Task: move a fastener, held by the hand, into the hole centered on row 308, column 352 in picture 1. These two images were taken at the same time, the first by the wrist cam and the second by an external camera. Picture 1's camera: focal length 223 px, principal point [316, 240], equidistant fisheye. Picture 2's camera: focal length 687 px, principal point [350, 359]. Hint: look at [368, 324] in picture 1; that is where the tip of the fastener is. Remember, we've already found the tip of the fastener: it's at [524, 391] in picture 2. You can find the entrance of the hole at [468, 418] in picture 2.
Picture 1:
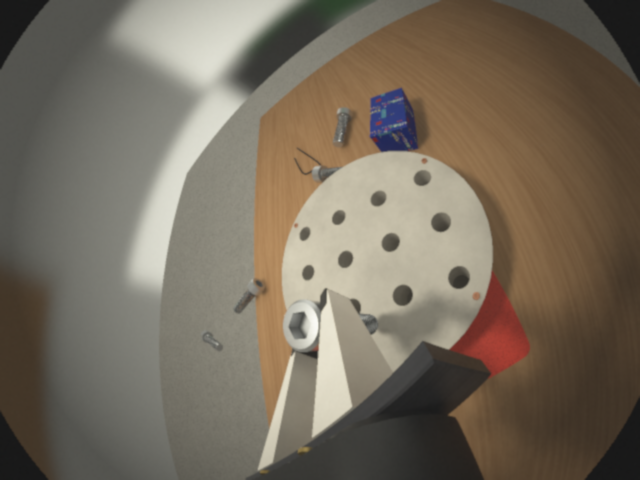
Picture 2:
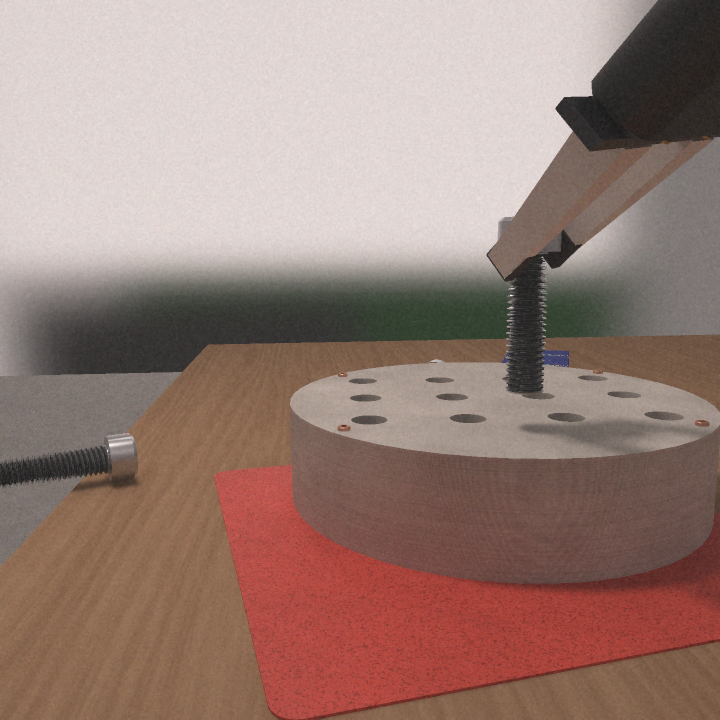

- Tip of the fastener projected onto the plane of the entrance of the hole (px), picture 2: [522, 428]
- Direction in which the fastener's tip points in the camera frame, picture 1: [0.63, 0.30, 0.72]
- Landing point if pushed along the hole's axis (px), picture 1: [377, 324]

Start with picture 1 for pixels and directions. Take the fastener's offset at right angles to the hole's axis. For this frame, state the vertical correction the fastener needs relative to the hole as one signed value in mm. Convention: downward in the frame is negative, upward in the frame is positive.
+15.5 mm

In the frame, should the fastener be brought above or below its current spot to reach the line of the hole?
Above
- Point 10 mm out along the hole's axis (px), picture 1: [347, 307]
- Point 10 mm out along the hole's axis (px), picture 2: [468, 400]

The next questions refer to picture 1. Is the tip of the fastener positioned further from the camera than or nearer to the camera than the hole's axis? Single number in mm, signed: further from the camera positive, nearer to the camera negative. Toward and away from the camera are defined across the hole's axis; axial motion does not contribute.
-29.0

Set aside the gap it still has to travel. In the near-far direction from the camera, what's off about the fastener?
It's too near the camera.
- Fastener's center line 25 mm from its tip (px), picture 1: [354, 325]
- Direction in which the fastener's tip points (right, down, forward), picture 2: [0.01, 0.99, 0.17]
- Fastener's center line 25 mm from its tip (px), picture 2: [525, 343]
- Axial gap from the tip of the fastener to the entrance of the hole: 19.8 mm
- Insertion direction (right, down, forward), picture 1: [0.63, 0.30, 0.72]

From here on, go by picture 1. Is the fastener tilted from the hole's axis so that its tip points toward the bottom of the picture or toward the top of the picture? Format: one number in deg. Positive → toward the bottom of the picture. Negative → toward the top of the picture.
0

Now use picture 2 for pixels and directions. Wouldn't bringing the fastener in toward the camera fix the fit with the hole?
No

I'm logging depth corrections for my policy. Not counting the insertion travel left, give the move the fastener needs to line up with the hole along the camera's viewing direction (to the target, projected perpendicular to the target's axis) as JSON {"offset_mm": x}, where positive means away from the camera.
{"offset_mm": 15.3}
